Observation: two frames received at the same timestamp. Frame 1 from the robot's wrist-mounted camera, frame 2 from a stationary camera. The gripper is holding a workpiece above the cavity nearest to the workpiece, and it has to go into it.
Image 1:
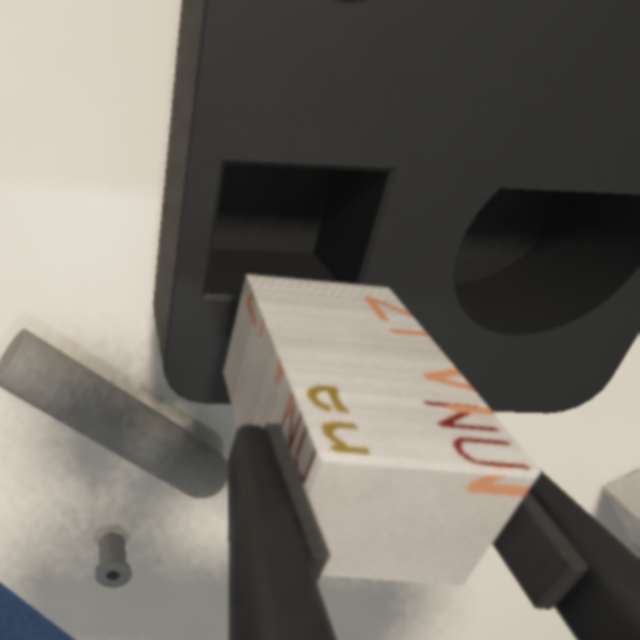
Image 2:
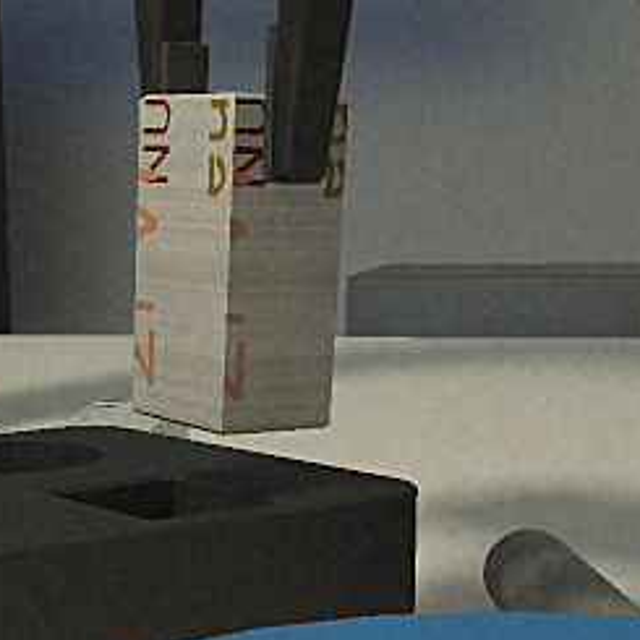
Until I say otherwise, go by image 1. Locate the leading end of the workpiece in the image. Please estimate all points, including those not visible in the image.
(301, 330)
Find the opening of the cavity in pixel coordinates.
(293, 237)
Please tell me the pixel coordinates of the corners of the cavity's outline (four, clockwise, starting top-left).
(225, 165), (391, 172), (353, 301), (206, 295)
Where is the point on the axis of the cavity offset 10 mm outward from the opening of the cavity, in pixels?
(306, 253)
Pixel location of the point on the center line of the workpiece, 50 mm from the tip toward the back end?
(378, 487)
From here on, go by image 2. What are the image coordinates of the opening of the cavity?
(162, 495)
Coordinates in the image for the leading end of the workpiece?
(229, 420)
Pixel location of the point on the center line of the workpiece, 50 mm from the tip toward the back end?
(240, 145)
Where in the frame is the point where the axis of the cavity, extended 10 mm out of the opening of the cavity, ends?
(161, 441)
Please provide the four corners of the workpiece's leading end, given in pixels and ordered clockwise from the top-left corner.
(137, 413), (234, 407), (323, 428), (222, 435)
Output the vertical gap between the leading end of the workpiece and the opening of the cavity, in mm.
12.1 mm
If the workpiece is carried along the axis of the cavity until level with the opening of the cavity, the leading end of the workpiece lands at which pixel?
(229, 483)
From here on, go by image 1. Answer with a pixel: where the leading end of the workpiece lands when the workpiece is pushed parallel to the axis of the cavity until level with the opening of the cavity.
(286, 306)
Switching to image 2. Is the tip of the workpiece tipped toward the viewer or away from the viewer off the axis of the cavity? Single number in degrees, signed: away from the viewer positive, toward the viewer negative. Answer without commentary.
1
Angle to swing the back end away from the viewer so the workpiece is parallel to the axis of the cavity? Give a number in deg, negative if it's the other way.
1
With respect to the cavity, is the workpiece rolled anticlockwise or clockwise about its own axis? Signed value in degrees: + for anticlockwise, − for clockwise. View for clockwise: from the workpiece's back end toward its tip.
-2
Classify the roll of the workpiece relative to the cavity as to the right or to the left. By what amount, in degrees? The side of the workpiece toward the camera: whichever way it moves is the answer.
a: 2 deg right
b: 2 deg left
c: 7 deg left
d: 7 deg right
b
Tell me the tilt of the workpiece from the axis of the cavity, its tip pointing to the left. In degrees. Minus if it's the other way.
3
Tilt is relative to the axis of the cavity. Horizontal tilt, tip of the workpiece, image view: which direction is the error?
Left
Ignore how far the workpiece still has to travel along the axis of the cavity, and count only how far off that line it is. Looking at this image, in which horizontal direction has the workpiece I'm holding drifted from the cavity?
To the right.
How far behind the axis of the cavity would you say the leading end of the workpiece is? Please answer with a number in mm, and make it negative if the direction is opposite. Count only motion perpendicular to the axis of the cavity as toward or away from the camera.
11.5
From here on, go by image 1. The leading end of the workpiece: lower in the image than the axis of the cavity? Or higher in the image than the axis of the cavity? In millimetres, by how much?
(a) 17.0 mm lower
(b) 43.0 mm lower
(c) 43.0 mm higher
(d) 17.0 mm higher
a
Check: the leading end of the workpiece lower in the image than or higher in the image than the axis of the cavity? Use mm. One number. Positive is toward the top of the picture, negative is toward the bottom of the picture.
-17.0
